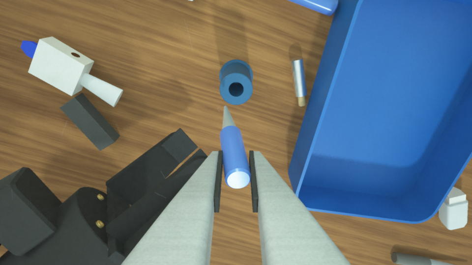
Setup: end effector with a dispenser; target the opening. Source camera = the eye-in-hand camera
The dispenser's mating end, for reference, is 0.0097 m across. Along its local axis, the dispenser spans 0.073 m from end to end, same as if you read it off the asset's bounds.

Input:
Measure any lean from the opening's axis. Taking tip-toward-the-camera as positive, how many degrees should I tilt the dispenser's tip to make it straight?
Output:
-6.0 degrees

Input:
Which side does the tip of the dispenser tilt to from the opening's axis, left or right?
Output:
left

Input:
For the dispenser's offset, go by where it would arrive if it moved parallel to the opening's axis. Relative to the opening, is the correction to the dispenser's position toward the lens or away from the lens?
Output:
Toward the lens

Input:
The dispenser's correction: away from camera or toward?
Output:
Toward the camera.

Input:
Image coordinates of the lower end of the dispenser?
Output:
(225, 106)

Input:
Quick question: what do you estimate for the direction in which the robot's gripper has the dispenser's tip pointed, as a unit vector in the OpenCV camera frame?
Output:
[-0.11, -0.53, 0.84]

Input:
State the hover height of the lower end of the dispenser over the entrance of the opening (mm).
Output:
10

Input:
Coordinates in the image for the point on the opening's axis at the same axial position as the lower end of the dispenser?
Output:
(236, 94)

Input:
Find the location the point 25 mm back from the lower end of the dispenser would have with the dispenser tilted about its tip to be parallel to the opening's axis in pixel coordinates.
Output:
(224, 121)

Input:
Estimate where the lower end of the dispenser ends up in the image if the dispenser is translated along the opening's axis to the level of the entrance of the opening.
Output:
(226, 101)
